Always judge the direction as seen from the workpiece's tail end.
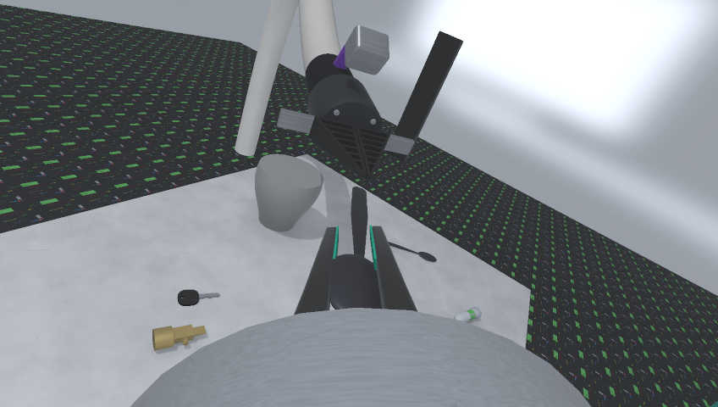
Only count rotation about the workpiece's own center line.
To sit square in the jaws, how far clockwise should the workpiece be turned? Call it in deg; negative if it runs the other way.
-22
